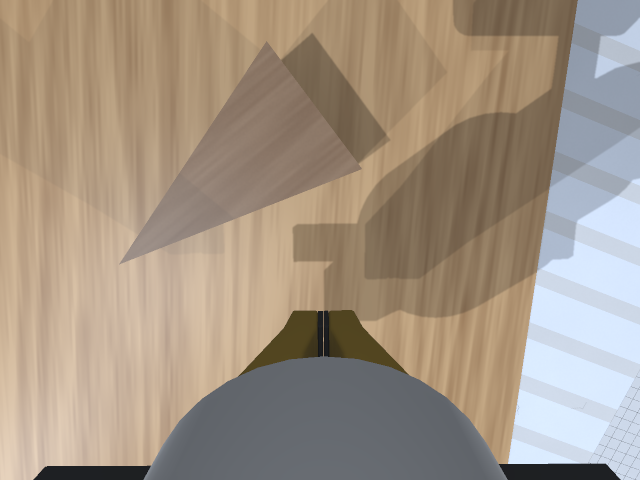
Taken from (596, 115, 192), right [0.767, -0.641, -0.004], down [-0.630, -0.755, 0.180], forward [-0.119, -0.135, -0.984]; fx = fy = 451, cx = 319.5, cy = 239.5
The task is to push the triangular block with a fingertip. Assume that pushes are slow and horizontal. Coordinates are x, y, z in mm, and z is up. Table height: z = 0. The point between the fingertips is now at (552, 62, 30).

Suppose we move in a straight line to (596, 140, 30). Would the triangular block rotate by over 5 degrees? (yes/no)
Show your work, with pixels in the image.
The push goes from (323, 340) to (276, 99).
In the image, it goes mostly up.
The center of mass is at (254, 161). Projected to the push's height, it's at (249, 161).
The push's line passes right of the center of mass.
Pushing up, right of the center of mass, turns it counterclockwise.
Answer: yes

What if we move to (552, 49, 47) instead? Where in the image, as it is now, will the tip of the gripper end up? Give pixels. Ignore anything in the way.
(347, 386)

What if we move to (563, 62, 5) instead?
(341, 302)

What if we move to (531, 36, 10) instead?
(325, 394)

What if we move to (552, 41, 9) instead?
(354, 355)

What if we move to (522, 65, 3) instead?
(267, 351)
